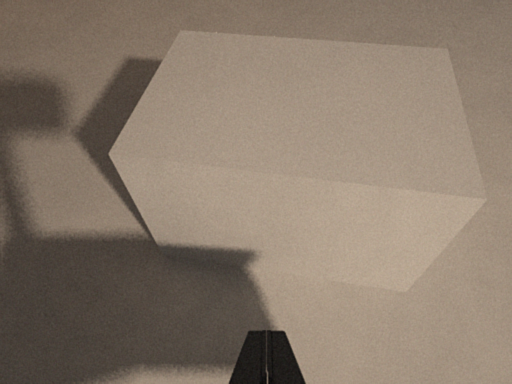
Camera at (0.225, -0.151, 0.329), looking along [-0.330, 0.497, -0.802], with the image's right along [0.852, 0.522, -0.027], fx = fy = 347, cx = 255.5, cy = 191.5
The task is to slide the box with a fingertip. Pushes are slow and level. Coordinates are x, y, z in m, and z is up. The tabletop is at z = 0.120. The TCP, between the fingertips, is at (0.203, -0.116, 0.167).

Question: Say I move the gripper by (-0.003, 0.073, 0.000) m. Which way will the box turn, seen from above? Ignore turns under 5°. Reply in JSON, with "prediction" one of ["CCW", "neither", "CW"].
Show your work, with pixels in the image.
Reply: The push goes from (266, 333) to (328, 213).
In the image, it goes mostly up.
The center of mass is at (292, 160).
The push's line passes right of the center of mass.
Pushing up, right of the center of mass, turns it counterclockwise.
Answer: {"prediction": "CCW"}
